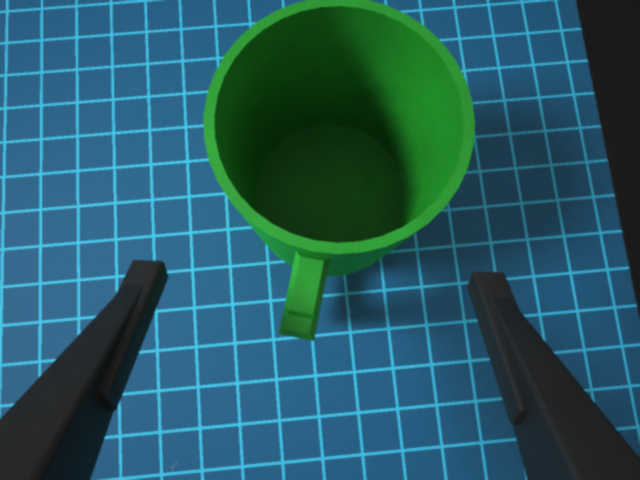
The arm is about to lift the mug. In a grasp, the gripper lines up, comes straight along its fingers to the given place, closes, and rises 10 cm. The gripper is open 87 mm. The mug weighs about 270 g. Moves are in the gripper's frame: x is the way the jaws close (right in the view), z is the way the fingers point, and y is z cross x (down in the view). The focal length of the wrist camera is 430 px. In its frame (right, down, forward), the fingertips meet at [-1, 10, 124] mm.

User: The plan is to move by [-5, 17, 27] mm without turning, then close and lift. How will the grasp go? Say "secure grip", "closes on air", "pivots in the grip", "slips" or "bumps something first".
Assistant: secure grip

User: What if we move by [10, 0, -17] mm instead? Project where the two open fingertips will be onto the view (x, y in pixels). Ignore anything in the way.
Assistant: [186, 317] and [523, 329]
